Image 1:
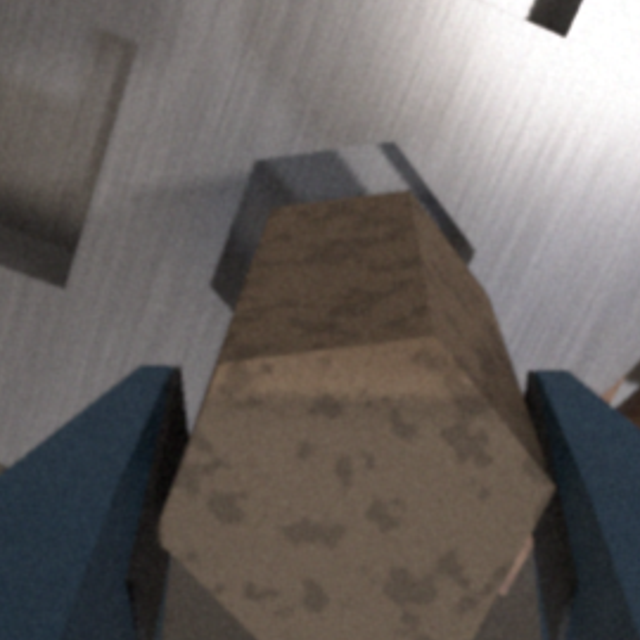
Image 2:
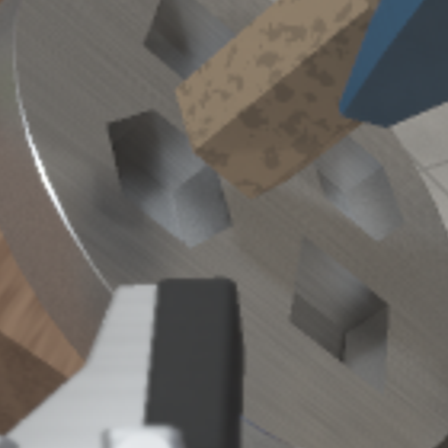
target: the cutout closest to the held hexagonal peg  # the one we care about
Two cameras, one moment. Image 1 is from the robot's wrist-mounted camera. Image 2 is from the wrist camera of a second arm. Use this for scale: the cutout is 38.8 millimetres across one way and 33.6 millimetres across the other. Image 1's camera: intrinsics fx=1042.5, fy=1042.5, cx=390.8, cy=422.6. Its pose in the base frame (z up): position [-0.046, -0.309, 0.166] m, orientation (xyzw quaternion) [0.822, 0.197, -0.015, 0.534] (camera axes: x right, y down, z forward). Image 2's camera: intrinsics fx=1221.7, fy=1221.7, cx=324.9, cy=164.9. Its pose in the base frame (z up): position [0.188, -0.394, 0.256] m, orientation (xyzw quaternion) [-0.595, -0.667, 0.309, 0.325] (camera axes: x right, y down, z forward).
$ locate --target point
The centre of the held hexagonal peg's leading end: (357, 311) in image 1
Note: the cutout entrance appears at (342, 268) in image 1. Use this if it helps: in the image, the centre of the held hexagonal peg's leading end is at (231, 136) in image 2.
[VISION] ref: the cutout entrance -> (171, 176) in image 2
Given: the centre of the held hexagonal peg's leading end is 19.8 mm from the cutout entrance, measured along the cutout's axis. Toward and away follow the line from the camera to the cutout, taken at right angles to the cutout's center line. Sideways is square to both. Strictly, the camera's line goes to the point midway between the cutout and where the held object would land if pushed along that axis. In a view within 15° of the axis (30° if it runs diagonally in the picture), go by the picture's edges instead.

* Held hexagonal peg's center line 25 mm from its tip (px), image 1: (355, 389)
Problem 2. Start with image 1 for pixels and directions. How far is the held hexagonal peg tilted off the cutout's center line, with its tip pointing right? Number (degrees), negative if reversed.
+0.2
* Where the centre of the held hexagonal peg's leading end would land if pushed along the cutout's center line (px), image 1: (357, 266)
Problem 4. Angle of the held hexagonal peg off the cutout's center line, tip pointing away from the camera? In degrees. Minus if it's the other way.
+0.1
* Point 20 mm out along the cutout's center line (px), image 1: (339, 314)
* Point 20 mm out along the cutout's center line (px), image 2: (229, 128)
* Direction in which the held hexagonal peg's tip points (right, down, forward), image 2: [-0.71, 0.54, 0.46]
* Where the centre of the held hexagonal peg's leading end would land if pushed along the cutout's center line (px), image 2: (173, 184)
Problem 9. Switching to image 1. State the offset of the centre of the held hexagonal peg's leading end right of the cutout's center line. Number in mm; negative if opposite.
+2
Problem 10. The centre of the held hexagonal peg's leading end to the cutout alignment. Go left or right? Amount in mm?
2 mm left
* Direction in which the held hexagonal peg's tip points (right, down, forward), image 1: [-0.02, -0.42, 0.91]
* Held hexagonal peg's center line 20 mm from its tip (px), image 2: (294, 85)
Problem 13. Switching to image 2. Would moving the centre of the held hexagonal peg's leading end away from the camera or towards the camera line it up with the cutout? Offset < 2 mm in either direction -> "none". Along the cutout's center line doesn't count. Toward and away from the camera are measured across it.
none
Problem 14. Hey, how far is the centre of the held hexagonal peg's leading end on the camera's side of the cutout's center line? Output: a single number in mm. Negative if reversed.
+1
